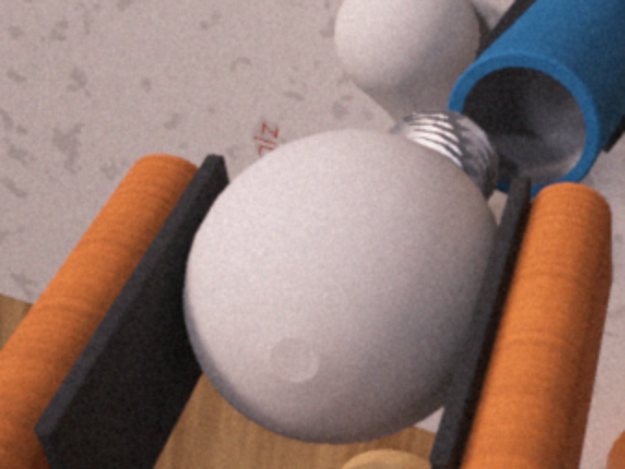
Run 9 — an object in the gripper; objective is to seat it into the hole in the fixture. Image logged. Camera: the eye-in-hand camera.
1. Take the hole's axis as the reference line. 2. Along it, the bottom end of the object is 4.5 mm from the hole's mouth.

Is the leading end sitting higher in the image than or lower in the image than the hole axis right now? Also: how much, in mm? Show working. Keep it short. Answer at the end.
Leading end at (440, 163), hole at (522, 127)
Gap along the axis ≈ 4.5 mm
Pushed straight in, it lands at (452, 150)
Its miss has a component of 27.4 px down in the image
Scale that way ≈ 6.55 px/mm
Offset = 27.4 / 6.55 = 4.2 mm
=> lower, 4.2 mm
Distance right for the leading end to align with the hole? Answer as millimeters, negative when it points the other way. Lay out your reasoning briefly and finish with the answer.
Leading end at (440, 163), hole at (522, 127)
Gap along the axis ≈ 4.5 mm
Pushed straight in, it lands at (452, 150)
Its miss has a component of 72.7 px left
Scale that way ≈ 6.84 px/mm
Offset = 72.7 / 6.84 = 10.6 mm
=> +10.6
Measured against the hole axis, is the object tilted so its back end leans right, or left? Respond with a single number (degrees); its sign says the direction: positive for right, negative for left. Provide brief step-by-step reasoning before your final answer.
Leading end at (440, 163)
50 mm back along its center line: (309, 340)
If it were straight, that would be at (258, 367)
The difference has a component of 52.7 px right
At about 9.53 px/mm, that's 52.7 / 9.53 = 5.5 mm
Its back end leans asin(5.5 / 50) = 6° that way, so its leading end points left
=> +6
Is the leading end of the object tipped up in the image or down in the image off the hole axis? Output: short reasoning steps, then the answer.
Leading end at (440, 163)
50 mm back along its center line: (309, 340)
If it were straight, that would be at (258, 367)
The difference has a component of 29.2 px up in the image
At about 8.85 px/mm, that's 29.2 / 8.85 = 3.3 mm
Its back end leans asin(3.3 / 50) = 4° that way, so its leading end points down in the image
=> down
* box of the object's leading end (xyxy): [385, 110, 495, 215]
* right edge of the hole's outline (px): (585, 130)
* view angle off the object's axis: 25°
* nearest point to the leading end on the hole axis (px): (513, 139)
